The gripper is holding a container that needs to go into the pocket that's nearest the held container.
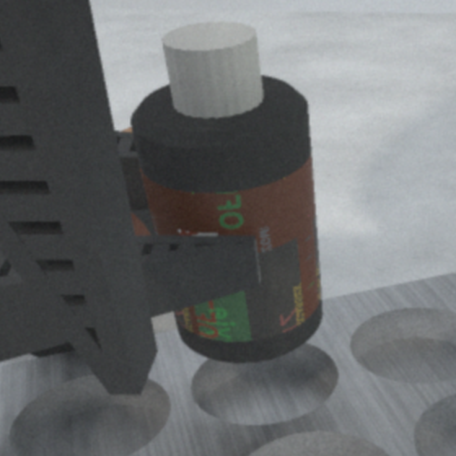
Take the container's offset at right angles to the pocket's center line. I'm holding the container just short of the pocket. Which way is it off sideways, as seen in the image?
Left.
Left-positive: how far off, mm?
2 mm
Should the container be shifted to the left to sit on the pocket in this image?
No
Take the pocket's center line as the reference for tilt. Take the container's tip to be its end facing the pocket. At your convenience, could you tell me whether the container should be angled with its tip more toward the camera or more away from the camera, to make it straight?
Toward
